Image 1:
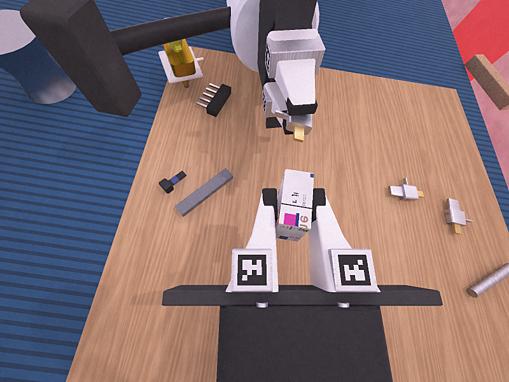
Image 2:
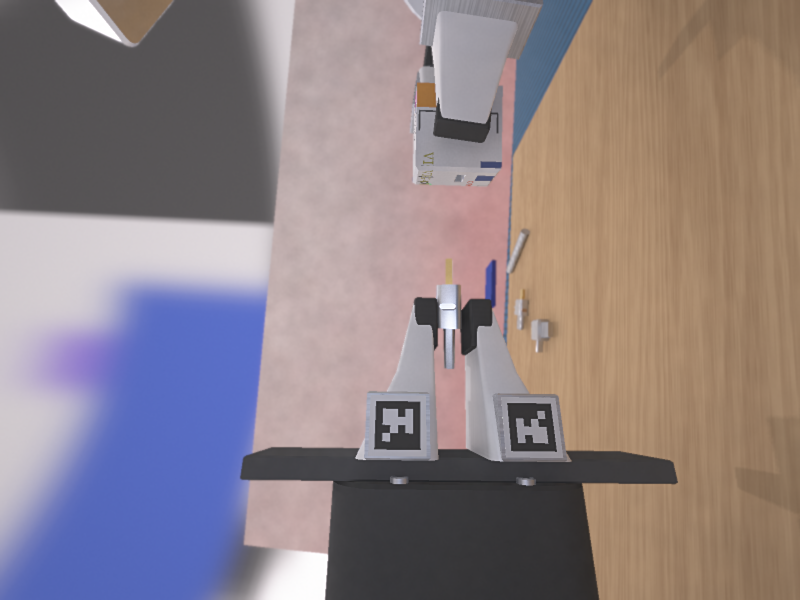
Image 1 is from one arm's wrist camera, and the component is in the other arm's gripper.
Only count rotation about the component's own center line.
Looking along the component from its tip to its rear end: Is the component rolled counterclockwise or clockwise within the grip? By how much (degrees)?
11.7 degrees clockwise
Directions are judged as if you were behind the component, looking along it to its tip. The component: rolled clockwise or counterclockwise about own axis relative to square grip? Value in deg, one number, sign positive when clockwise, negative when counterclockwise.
-11.7
